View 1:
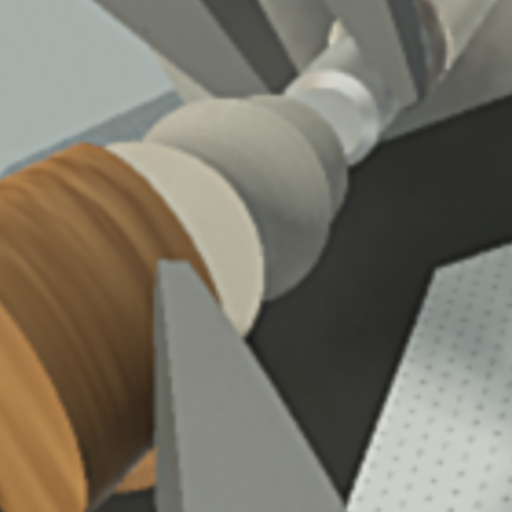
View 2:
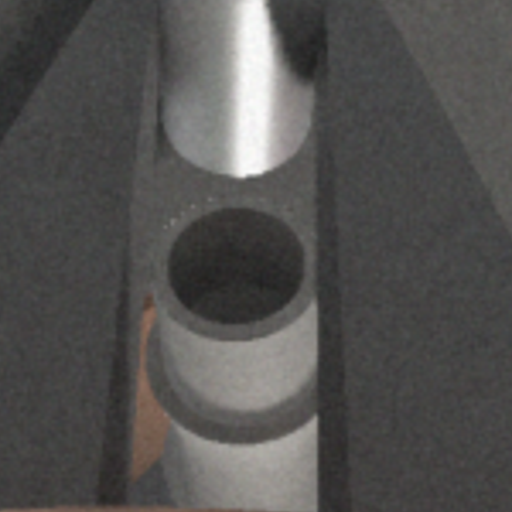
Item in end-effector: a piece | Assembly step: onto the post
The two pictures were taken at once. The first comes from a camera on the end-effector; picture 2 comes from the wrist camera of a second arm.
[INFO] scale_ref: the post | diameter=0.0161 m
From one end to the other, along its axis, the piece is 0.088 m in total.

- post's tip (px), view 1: (323, 124)
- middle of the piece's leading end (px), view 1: (269, 171)
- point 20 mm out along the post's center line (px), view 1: (288, 165)
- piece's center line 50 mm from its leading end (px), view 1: (139, 266)
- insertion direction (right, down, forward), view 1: [0.45, -0.40, 0.80]
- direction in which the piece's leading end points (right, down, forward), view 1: [0.46, -0.29, 0.84]
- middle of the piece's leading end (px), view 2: (236, 263)
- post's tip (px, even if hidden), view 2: (236, 122)
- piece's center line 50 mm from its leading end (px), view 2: (251, 456)
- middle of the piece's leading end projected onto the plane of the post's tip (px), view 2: (241, 135)
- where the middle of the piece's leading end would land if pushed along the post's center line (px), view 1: (321, 113)
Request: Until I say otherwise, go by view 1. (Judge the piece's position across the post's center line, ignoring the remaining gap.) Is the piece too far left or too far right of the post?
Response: left
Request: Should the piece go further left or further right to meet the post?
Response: right
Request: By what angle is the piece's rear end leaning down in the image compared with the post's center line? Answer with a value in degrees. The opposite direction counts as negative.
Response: -7
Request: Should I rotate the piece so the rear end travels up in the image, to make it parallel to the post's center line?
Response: no
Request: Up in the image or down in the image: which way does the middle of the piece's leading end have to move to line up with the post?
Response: down
